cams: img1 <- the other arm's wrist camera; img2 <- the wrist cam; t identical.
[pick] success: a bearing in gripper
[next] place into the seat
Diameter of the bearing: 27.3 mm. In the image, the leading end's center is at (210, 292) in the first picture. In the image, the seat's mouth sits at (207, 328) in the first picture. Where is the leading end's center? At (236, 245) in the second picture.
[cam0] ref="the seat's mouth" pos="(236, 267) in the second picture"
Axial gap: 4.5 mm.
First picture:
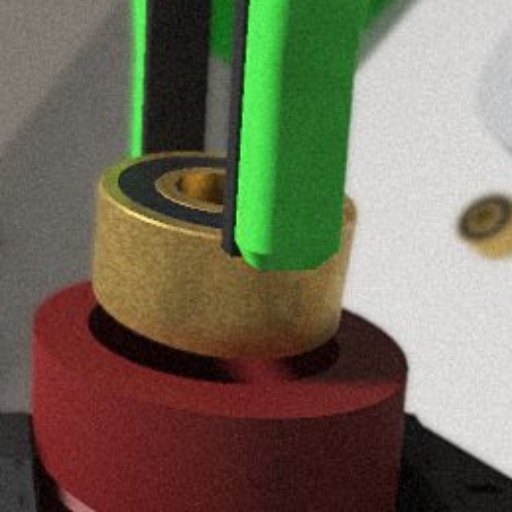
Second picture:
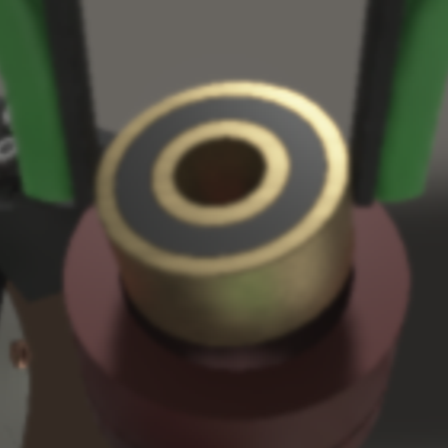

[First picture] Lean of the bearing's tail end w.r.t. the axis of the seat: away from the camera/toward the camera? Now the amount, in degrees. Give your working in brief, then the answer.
If it were straight, the bearing would be seen about 71° from end-on
It's seen about 63° from end-on
Its tail end leans 71 - 63 = 8° toward the camera, so its leading end points away from the camera
So: toward, 8°
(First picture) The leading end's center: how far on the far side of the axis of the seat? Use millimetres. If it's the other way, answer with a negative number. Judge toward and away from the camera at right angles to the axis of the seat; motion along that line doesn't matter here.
0.0
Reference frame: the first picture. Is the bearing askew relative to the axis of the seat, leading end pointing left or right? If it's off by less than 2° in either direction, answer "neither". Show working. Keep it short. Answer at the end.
Leading end at (210, 292)
10 mm back along its center line: (220, 213)
If it were straight, that would be at (215, 209)
The difference has a component of 5.3 px right
At about 9.26 px/mm, that's 5.3 / 9.26 = 0.6 mm
Its tail end leans asin(0.6 / 10) = 3° that way, so its leading end points left
So: left
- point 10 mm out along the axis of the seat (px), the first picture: (212, 246)
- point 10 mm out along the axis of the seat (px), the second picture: (237, 213)
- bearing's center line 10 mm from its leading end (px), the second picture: (223, 188)
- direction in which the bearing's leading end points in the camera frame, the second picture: [0.15, 0.67, 0.73]
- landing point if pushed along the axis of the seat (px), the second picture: (236, 268)
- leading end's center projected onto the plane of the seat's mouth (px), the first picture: (208, 328)
